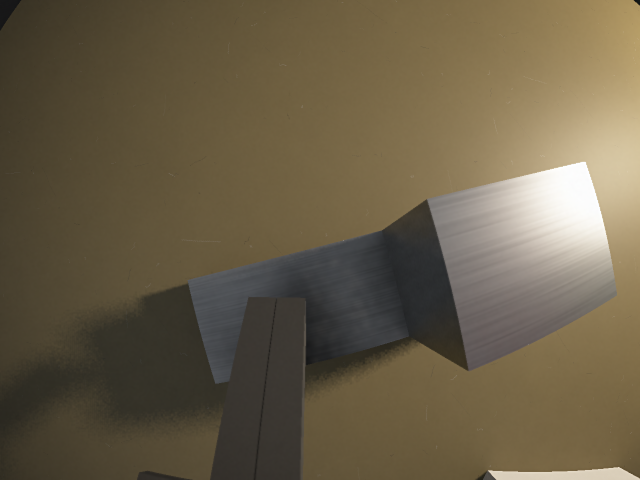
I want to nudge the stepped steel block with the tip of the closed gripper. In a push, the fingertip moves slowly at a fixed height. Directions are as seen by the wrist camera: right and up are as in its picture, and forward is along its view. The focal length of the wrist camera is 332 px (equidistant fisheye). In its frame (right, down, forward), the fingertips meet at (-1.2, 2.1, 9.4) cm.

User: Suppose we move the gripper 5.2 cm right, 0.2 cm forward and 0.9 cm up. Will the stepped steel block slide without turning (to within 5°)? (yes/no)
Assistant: yes

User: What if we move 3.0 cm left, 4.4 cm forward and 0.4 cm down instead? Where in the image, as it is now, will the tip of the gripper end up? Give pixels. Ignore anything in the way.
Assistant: (223, 298)

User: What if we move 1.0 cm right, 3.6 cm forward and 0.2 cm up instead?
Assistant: (314, 290)

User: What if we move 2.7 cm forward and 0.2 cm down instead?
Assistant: (287, 302)

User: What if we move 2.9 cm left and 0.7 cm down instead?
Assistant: (187, 333)

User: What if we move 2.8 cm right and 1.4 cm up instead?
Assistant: (377, 266)

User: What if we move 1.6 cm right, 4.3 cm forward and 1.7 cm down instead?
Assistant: (330, 330)

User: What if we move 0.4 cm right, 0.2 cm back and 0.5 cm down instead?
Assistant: (293, 331)
